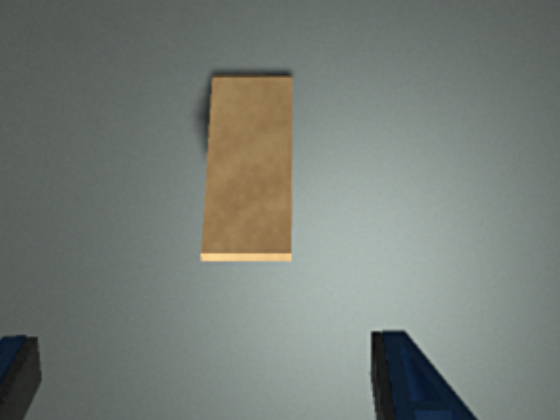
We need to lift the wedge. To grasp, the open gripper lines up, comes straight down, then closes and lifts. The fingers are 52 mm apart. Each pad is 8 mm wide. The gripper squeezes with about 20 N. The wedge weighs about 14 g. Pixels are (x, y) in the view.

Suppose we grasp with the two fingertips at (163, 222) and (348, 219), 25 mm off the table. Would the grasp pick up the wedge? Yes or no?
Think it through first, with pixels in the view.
Way in: clear.
The fingers overlap it by 20 mm from their tips.
Width at the pads: 22 mm
Once gripped, the pads press on it head-on.
Weight: about 14 g
Center of mass: (251, 172), 12 mm horizontally from the middle of where it's gripped
The pads can hold that.
Answer: Yes
